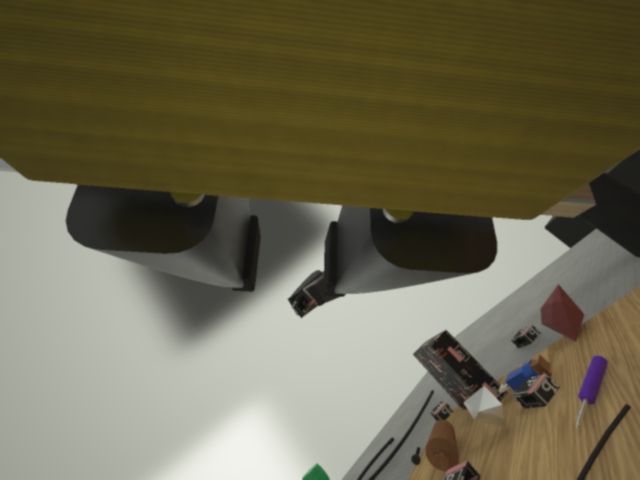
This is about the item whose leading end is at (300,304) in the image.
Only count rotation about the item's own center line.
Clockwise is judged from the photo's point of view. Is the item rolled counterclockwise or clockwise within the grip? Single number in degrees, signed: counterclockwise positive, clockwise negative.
21
